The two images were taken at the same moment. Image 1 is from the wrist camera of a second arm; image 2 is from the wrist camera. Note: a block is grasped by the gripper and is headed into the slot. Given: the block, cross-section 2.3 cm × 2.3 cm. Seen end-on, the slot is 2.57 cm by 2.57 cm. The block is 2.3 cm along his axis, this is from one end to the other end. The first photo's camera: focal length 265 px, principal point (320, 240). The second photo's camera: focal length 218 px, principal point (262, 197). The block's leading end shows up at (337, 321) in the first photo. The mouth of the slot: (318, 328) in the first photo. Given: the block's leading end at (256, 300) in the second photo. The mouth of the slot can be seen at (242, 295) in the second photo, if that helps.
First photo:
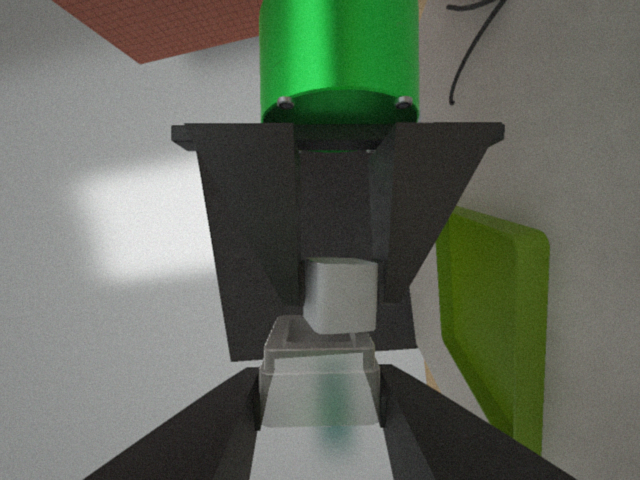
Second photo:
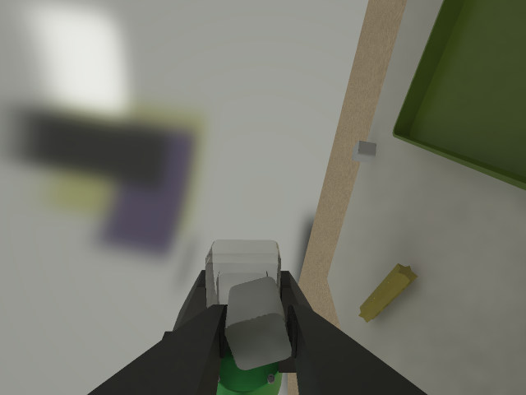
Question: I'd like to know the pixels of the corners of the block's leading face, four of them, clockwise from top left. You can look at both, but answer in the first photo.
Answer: (301, 314), (352, 311), (379, 330), (317, 335)

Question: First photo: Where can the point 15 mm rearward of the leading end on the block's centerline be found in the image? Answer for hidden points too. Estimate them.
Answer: (339, 282)

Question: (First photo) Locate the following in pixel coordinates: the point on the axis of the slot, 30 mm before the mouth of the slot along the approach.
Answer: (317, 250)

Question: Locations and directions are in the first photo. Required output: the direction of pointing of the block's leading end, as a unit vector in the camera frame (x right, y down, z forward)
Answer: [-0.04, 1.00, 0.02]

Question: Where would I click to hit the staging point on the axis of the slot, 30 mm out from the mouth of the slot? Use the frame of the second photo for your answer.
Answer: (236, 350)

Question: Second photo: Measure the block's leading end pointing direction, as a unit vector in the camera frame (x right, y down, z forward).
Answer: [-0.07, -0.23, 0.97]

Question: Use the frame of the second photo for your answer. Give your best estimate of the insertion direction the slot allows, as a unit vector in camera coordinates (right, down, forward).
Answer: [-0.02, -0.23, 0.97]

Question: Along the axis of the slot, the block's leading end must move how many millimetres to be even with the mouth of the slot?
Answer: 2.7 mm

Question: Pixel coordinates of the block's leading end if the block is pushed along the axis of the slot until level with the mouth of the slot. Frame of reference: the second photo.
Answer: (256, 296)

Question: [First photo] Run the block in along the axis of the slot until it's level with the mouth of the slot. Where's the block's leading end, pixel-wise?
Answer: (337, 328)

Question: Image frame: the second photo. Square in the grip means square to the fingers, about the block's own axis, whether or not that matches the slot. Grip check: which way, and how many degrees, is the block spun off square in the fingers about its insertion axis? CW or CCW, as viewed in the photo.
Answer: CCW 16.0°

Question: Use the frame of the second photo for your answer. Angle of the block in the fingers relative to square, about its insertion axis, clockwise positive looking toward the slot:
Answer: -16.0°

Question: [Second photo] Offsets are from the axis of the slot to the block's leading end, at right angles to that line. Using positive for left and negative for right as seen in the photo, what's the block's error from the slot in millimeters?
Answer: -7.2 mm

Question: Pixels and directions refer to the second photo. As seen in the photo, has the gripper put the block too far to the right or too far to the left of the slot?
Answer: It has put it too far to the right.

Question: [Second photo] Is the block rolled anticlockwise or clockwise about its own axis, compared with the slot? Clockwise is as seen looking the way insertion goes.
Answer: Anticlockwise

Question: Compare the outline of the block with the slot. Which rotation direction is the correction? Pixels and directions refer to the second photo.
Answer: Clockwise

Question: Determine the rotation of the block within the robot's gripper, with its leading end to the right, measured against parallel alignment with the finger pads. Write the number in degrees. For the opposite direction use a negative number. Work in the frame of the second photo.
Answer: -3.1
